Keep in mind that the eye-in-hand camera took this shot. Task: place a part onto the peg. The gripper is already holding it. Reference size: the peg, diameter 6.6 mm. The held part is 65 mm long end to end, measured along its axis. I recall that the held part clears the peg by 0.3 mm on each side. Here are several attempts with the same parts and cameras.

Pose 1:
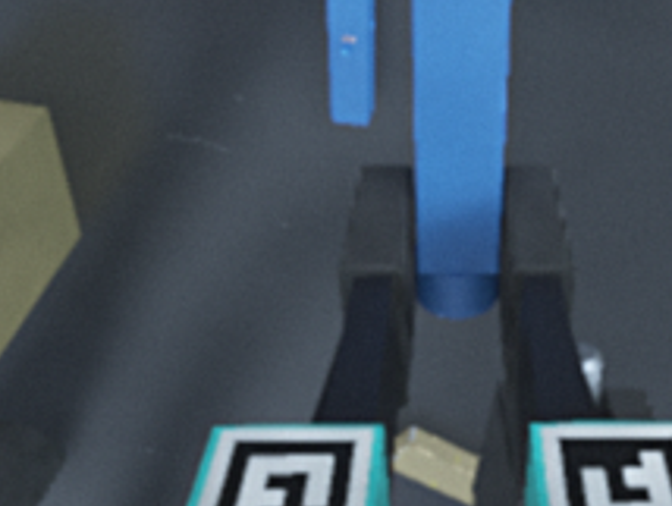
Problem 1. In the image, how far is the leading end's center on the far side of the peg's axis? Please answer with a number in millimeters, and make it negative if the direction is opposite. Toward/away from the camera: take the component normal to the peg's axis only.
13
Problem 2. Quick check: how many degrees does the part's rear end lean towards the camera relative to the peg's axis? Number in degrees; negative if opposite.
-1
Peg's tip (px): [580, 352]
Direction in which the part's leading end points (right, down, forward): [-0.03, 0.85, 0.52]

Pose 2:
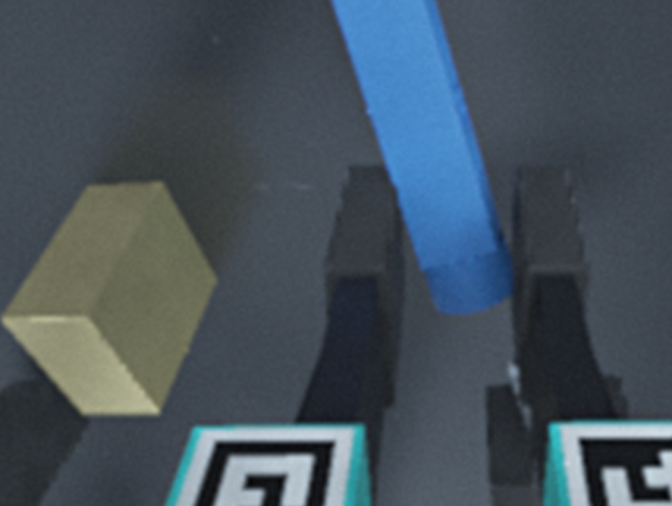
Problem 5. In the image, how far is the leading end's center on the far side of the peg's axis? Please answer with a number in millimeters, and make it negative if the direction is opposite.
-2
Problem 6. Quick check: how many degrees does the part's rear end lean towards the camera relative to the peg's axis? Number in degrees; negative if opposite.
-17
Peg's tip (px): [524, 360]
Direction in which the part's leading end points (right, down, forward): [0.27, 0.92, 0.28]

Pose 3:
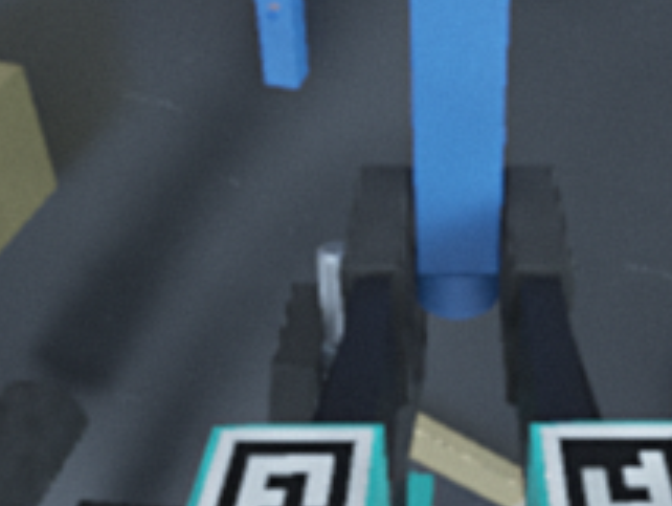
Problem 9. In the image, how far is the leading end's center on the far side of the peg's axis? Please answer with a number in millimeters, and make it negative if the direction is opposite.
-16
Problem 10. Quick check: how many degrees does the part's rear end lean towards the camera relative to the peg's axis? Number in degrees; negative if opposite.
1
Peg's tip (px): [334, 248]
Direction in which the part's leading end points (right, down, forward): [-0.02, 0.84, 0.54]

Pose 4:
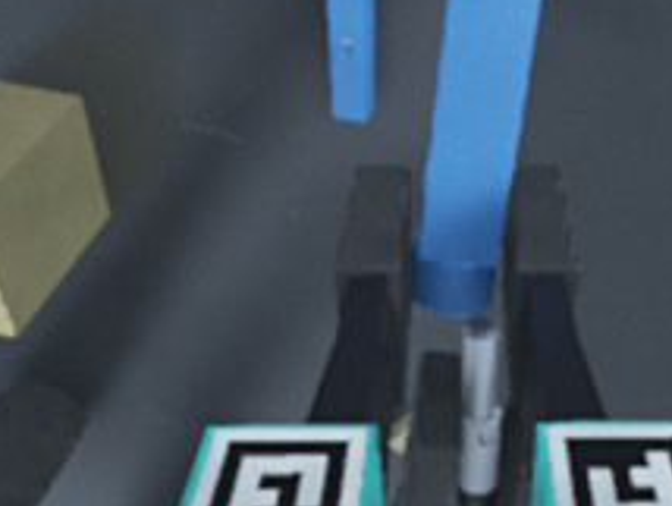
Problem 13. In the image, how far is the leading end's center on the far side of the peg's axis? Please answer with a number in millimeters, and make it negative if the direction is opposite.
-4
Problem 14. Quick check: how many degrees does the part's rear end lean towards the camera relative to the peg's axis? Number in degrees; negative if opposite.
-12
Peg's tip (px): [480, 323]
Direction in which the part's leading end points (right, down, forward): [-0.14, 0.93, 0.34]
